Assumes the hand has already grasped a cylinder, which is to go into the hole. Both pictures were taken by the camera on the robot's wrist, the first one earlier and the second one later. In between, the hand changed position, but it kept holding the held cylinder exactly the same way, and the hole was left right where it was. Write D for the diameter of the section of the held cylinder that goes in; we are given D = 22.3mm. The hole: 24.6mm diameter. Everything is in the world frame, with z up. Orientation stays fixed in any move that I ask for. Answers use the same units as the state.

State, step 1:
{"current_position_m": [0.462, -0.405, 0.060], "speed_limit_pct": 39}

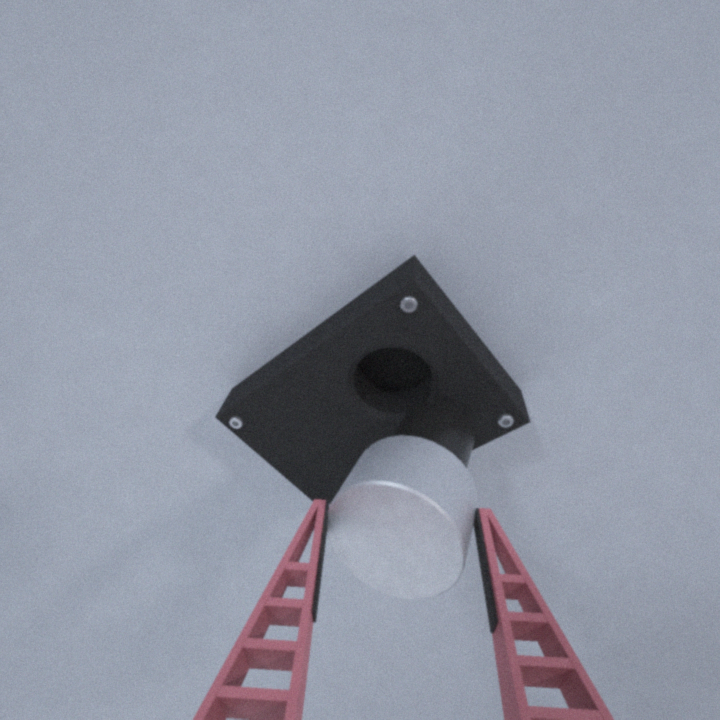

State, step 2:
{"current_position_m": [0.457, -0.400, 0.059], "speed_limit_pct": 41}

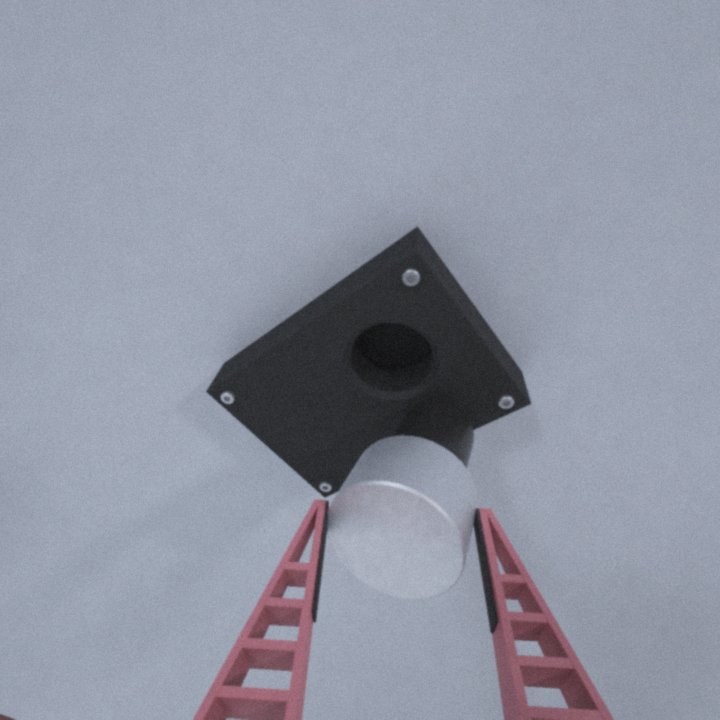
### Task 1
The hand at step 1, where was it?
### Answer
[0.462, -0.405, 0.060]

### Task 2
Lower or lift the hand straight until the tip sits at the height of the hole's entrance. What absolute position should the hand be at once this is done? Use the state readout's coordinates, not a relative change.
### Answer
[0.457, -0.400, 0.055]

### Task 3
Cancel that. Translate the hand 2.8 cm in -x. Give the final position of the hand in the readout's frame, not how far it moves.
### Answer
[0.429, -0.400, 0.059]
